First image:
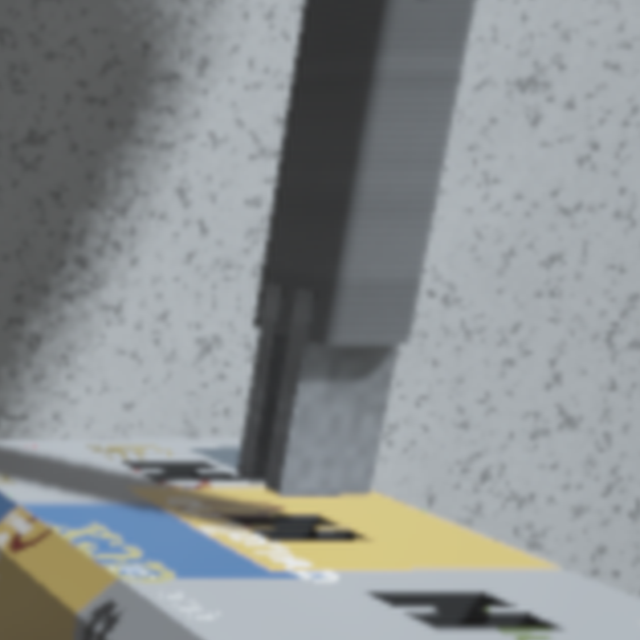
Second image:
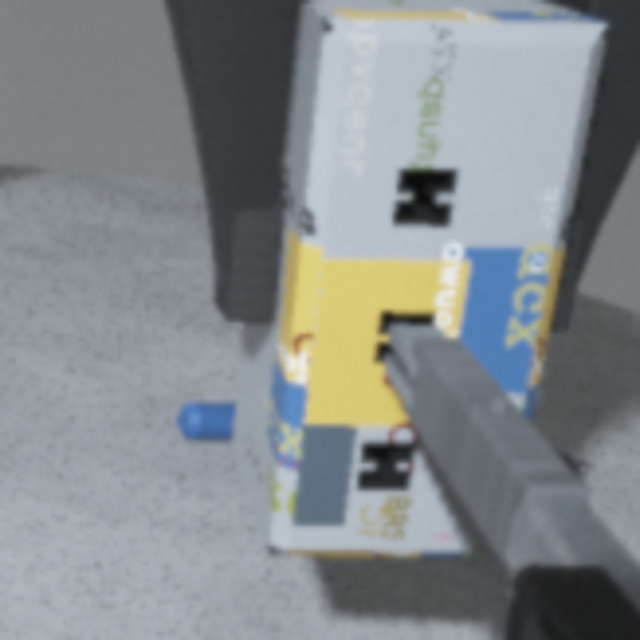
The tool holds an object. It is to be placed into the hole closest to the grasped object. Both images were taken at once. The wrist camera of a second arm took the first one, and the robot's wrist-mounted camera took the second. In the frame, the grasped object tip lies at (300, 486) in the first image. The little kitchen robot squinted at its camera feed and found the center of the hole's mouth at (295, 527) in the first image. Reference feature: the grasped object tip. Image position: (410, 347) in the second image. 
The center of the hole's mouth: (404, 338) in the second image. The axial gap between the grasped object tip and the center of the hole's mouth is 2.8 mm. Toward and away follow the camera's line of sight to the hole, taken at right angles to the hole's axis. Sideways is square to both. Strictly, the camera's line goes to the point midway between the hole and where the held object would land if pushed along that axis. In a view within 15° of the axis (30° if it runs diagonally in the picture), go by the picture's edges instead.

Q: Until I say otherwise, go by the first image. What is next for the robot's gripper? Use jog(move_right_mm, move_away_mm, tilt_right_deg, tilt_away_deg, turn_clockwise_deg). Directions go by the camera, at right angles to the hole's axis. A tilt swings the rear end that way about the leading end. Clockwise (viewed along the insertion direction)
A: jog(0.1, -0.1, 0, 0, 0)
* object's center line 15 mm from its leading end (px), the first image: (340, 255)
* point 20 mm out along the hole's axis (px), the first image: (350, 219)
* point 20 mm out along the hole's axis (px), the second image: (449, 399)
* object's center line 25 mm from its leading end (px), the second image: (470, 428)
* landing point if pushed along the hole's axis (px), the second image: (404, 339)
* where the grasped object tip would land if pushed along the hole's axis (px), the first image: (293, 526)
